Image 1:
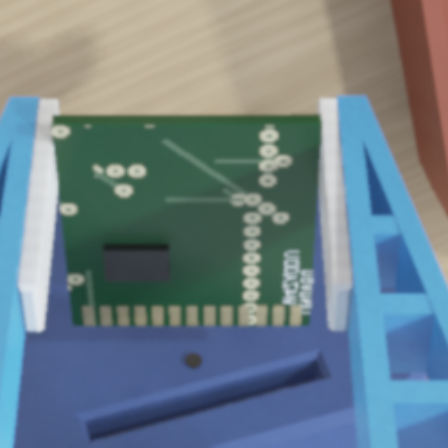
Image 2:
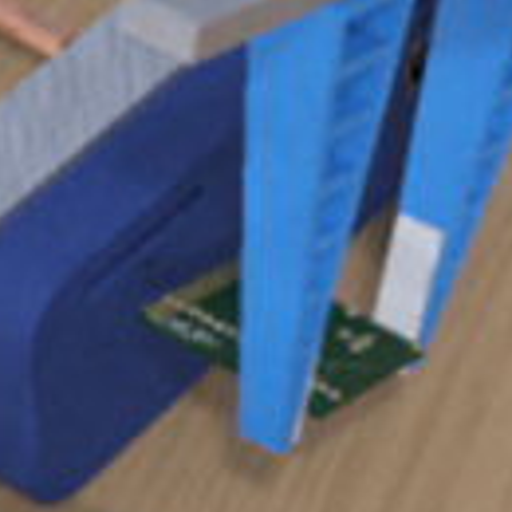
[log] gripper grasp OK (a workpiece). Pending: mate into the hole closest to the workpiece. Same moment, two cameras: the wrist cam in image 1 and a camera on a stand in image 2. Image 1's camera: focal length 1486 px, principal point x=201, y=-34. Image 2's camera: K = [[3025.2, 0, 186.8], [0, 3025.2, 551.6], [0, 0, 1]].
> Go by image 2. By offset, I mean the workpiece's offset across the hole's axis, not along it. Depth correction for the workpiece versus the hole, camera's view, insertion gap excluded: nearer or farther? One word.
nearer

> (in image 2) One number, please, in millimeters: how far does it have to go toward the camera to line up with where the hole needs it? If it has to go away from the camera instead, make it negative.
+4.2 mm

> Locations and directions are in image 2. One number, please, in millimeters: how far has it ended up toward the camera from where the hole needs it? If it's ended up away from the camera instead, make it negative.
-4.2 mm

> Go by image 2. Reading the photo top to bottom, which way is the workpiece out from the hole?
Toward the bottom

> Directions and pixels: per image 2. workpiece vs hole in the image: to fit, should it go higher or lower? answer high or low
high

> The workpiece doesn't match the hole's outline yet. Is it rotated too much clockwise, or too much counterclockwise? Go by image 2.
It's rotated too much clockwise.
